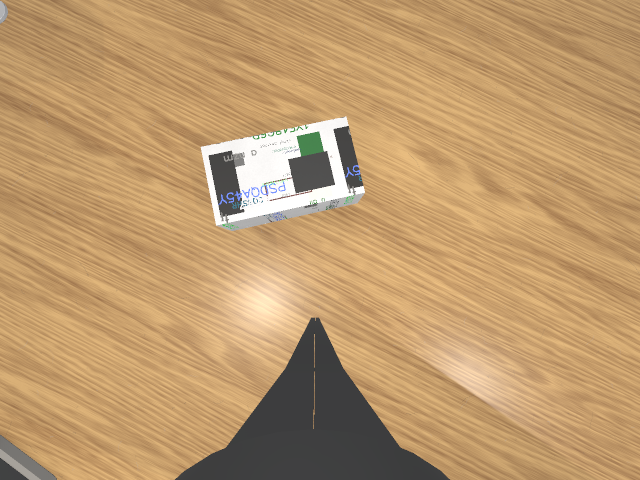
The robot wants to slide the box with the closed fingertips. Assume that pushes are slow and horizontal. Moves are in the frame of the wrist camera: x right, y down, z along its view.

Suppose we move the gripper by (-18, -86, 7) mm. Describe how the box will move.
It slides along with almost no turn.

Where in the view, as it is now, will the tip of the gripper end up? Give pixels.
(285, 179)

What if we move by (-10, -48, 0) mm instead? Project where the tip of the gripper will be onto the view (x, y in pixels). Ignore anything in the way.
(297, 240)
